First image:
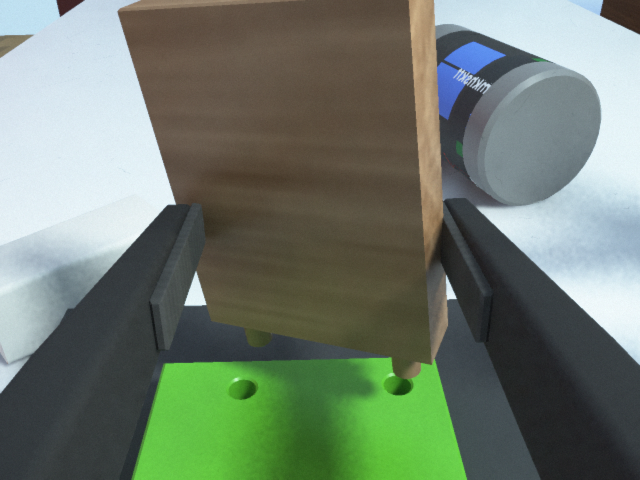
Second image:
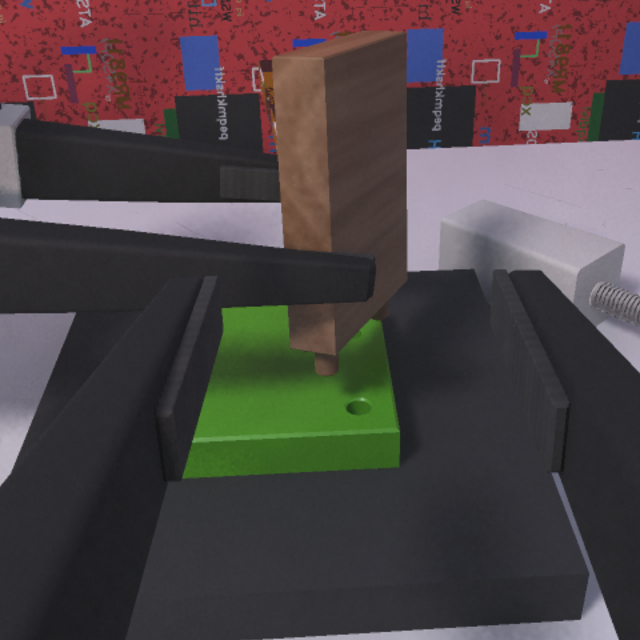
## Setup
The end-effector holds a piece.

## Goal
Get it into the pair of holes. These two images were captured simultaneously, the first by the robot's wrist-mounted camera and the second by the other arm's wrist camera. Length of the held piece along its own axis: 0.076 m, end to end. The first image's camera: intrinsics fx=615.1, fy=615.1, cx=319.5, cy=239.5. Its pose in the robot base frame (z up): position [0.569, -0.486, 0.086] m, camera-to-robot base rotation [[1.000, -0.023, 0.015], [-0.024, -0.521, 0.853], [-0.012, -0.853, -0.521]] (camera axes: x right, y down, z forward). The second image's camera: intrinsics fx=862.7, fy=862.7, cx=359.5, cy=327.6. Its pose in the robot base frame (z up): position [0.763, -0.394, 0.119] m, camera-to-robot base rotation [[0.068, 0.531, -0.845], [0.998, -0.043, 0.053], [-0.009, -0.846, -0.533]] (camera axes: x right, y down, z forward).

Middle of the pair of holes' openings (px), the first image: (319, 385)
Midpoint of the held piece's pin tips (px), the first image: (329, 354)
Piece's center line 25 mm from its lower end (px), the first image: (312, 261)
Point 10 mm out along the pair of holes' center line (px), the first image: (319, 352)
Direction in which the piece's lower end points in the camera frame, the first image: [0.14, 0.84, 0.52]
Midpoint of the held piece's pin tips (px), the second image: (354, 342)
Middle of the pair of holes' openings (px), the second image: (354, 366)
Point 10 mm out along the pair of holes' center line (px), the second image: (354, 336)
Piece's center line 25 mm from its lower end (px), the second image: (351, 253)
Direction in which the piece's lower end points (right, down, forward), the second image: [0.02, 0.91, 0.42]
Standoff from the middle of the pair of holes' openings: 9.3 mm
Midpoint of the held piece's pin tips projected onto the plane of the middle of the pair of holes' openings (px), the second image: (354, 371)
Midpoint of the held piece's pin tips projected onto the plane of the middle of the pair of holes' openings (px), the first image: (329, 385)
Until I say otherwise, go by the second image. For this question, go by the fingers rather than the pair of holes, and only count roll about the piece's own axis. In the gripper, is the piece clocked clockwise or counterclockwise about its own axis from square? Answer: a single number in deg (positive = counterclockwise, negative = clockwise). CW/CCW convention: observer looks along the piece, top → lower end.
-26
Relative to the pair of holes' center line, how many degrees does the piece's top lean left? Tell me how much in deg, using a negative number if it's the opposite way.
1
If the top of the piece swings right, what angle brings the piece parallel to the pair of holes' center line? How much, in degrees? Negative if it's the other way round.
1
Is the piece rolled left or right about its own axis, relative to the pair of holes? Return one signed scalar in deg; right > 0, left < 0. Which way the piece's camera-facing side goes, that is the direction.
-26
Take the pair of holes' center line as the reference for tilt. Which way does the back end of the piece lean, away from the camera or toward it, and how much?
Away from the camera, 7 degrees.
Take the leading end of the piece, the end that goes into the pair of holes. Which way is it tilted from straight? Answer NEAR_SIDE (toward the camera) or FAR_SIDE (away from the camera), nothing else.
NEAR_SIDE
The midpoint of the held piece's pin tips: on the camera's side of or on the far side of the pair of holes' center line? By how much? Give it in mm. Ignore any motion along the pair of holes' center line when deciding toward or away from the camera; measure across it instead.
2.3 mm to the camera's side
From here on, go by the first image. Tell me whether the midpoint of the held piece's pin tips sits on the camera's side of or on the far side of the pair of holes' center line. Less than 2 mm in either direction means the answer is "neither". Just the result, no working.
neither
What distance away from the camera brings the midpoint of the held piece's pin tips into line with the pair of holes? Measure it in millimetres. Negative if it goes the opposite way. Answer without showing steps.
0.0
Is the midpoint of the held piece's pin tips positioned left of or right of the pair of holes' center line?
Right
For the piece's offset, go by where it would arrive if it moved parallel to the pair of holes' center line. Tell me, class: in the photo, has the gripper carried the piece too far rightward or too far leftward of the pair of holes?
It has carried it too far rightward.
